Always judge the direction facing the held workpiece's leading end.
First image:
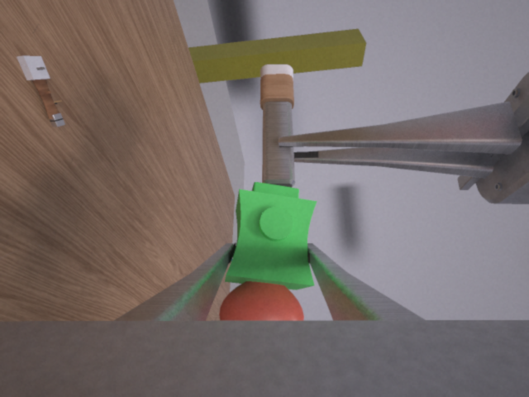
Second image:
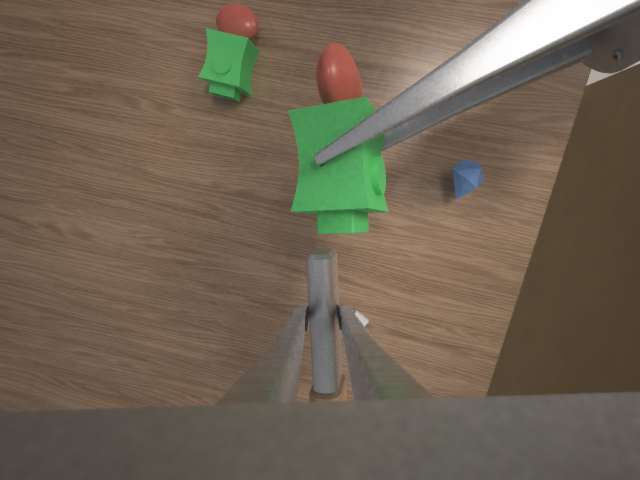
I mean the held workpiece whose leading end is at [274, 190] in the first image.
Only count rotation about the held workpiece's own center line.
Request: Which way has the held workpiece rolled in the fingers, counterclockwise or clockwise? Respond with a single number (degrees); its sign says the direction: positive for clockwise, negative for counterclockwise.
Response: -10
